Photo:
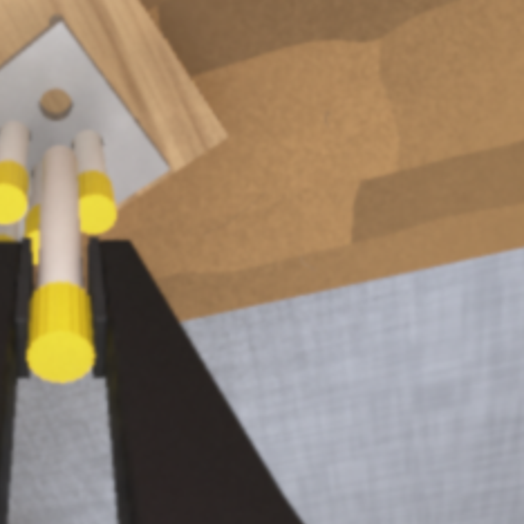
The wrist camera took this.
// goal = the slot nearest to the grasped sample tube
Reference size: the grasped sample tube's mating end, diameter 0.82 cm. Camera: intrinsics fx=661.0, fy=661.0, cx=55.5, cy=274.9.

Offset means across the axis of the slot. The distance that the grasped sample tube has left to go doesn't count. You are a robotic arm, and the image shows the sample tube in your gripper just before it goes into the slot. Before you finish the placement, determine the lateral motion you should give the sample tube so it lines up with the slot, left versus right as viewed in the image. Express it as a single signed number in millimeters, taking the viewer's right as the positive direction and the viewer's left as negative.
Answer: -1 mm

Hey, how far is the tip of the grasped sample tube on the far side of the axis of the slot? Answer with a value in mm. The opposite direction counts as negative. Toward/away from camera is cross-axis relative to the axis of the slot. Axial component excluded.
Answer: +5

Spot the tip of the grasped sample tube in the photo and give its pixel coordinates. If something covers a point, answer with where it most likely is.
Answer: (59, 159)

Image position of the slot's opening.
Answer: (55, 105)

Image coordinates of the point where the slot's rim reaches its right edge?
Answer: (72, 104)

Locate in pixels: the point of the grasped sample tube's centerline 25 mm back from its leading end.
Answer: (59, 207)

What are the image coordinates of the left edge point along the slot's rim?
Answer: (39, 105)

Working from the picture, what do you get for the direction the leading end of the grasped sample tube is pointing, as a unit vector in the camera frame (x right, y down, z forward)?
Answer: [0.00, -0.55, 0.83]

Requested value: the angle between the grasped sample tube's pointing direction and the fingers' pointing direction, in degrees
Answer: 0

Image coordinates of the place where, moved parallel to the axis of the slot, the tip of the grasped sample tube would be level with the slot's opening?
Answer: (59, 122)

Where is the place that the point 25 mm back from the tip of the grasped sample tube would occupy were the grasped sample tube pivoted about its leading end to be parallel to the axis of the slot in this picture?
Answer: (60, 208)
